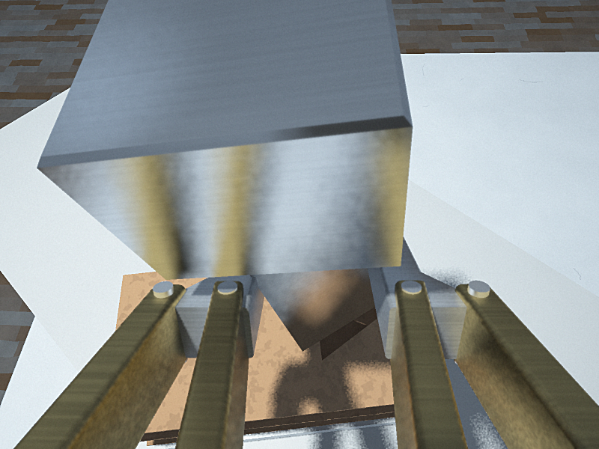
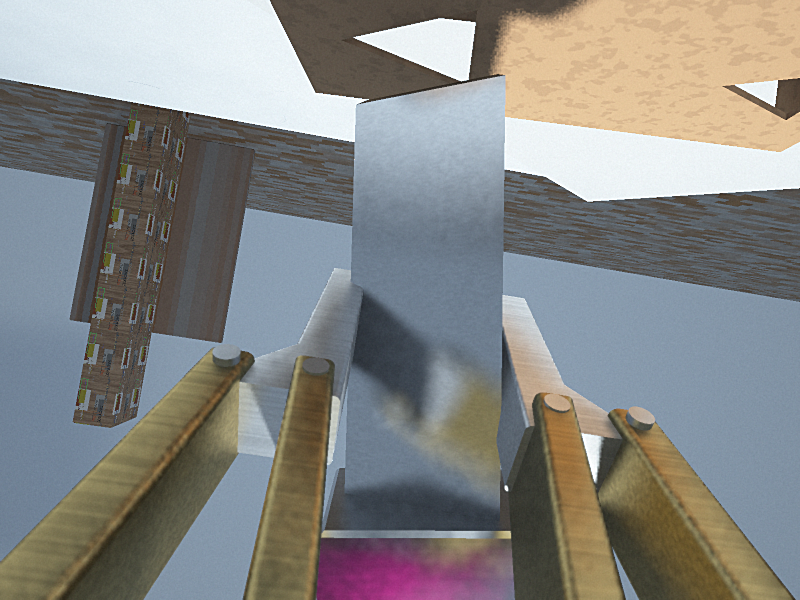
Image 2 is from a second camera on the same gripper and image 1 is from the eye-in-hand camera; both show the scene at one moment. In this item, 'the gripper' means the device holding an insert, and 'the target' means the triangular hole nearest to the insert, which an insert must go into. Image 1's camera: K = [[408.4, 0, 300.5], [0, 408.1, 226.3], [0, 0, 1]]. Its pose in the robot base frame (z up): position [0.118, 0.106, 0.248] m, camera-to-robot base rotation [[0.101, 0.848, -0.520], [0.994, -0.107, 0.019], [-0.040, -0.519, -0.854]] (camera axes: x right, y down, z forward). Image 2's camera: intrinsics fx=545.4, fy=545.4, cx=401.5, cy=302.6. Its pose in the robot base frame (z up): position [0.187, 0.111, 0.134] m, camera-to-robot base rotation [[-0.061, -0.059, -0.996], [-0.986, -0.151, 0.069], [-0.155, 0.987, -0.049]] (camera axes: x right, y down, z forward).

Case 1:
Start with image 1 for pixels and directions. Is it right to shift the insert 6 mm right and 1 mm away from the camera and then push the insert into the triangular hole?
Not yet. Tilt the insert's tail end 7° right, pivoting on its leading end. Turn it 7° counterclockwise, as seen from its tail end. Then make that move, and slide it straight in.
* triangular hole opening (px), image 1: [340, 316]
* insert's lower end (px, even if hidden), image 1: [327, 308]
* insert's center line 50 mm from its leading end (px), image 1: [310, 257]
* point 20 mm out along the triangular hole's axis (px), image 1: [342, 300]
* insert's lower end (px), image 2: [443, 103]
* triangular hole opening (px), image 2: [427, 50]
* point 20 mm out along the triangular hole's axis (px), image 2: [414, 129]
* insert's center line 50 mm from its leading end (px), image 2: [439, 309]
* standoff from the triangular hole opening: 13 mm
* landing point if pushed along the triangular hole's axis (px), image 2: [451, 53]
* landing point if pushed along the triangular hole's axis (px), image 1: [327, 317]
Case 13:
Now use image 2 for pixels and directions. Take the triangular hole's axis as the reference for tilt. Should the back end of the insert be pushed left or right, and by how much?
Left, 8°
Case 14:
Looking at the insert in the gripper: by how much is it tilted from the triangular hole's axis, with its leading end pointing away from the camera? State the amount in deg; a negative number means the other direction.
1
